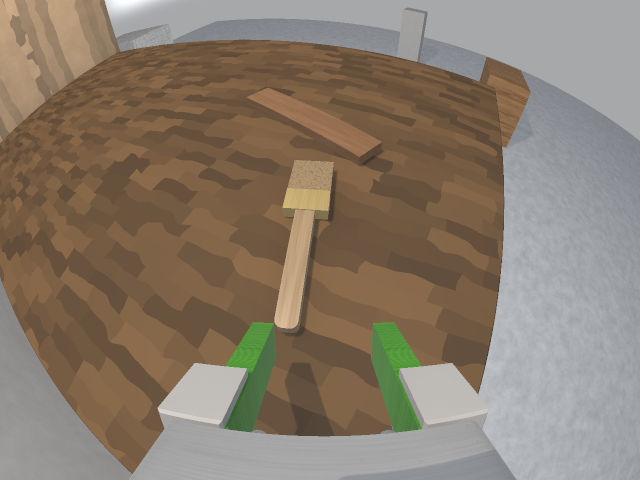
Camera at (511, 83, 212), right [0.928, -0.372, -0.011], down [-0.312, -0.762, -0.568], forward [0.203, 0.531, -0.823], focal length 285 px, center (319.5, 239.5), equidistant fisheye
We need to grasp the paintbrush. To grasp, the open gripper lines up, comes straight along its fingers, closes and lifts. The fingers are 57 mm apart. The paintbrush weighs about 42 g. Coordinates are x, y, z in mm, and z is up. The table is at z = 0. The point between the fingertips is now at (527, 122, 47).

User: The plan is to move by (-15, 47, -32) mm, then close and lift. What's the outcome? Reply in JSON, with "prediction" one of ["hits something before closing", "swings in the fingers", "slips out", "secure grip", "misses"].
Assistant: {"prediction": "secure grip"}
